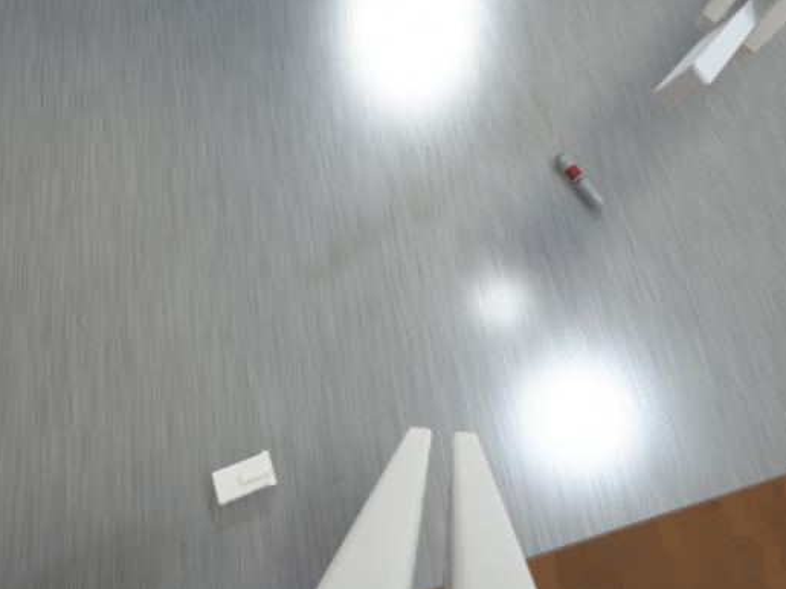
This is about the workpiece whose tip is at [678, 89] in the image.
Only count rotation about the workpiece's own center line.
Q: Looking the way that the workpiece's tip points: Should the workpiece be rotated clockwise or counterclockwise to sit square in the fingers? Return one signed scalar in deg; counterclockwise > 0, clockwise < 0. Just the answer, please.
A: -14.7
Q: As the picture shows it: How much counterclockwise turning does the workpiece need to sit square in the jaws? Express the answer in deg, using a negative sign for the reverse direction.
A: 14.7
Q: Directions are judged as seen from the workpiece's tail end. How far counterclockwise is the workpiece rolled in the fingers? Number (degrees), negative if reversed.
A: 14.7
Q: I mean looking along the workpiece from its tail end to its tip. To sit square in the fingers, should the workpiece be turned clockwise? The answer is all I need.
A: yes
